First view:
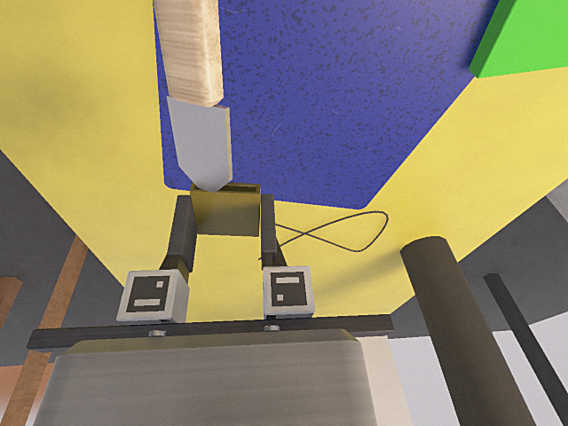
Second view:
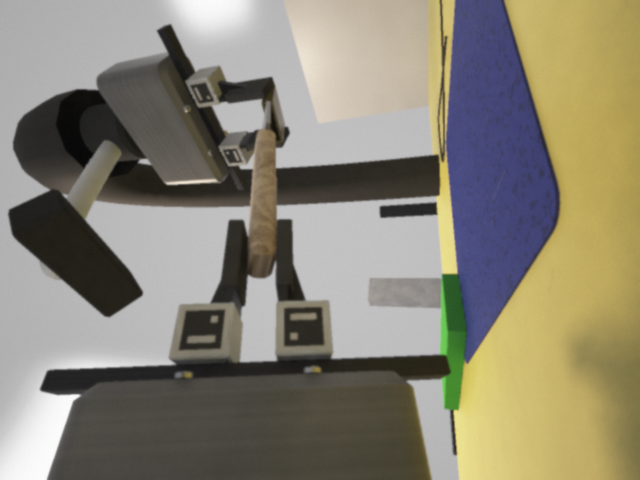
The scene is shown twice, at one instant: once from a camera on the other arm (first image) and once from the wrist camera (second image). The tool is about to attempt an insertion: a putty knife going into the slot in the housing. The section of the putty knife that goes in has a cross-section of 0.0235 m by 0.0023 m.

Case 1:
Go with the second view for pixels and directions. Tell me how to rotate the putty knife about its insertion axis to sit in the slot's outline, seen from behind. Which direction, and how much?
Counterclockwise, 25.1 degrees

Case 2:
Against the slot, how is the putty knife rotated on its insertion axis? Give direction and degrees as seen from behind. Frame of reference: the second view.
Clockwise 25.1°

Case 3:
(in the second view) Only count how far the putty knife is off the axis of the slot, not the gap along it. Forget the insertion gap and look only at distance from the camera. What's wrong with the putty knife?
Too close to the camera.

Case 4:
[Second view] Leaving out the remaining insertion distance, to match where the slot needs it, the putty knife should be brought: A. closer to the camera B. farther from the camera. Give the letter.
B

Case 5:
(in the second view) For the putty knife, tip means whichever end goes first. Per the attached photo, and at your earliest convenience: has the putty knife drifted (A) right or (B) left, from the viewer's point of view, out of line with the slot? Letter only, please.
B

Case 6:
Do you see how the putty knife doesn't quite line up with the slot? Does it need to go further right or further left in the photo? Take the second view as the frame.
It needs to go further right.

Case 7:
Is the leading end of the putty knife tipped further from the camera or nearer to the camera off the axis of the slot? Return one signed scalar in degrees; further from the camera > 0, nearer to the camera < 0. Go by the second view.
1.7

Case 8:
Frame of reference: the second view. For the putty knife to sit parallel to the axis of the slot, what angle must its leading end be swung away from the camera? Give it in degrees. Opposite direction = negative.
-1.7

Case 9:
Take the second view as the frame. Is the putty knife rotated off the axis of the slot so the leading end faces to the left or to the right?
Left

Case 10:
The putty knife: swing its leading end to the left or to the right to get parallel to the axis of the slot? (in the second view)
Right

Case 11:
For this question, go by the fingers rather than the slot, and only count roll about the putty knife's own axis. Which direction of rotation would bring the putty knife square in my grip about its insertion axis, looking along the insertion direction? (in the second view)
Counterclockwise

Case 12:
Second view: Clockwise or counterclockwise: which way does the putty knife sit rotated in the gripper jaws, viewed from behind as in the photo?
Clockwise
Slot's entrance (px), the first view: (225, 187)
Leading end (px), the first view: (207, 189)
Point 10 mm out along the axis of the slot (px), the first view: (224, 166)
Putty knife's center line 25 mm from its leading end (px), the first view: (200, 129)
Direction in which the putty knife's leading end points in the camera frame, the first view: [-0.06, 0.79, 0.60]
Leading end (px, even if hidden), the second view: (265, 114)
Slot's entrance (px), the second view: (272, 123)
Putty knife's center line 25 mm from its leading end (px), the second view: (264, 134)
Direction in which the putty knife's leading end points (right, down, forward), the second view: [-0.09, -0.73, 0.68]
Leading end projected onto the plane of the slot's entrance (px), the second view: (265, 113)
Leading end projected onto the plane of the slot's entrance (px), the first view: (207, 190)

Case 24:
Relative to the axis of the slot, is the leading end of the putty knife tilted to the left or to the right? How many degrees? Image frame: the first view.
0.9° left
